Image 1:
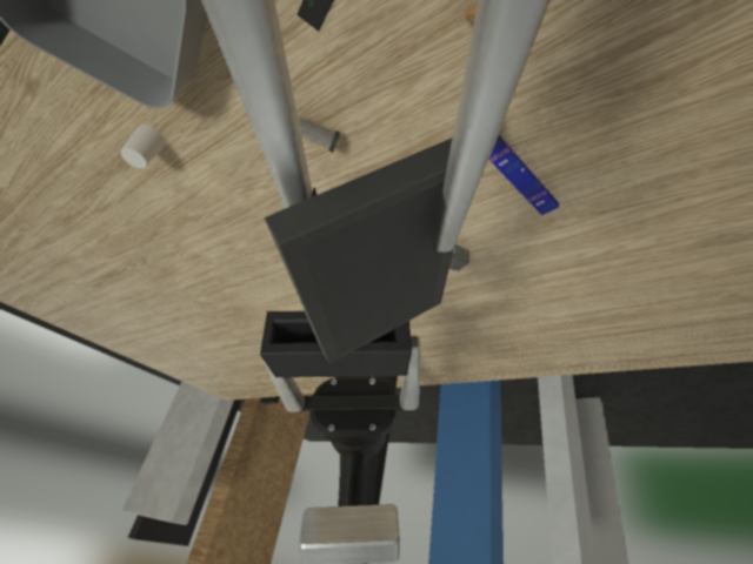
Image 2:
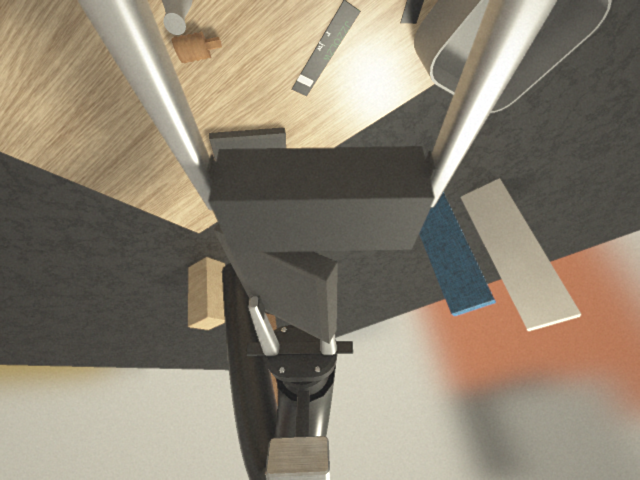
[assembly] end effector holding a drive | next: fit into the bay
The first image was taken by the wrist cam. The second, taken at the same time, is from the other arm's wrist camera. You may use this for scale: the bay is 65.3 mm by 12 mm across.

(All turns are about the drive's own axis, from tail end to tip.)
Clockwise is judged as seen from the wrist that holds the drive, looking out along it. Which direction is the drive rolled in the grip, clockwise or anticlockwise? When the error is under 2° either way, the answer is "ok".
anticlockwise

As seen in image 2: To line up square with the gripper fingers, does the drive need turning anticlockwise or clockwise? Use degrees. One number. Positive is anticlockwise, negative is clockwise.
+29

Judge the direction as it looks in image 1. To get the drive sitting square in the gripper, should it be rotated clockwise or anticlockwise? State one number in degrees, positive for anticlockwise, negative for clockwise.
-29
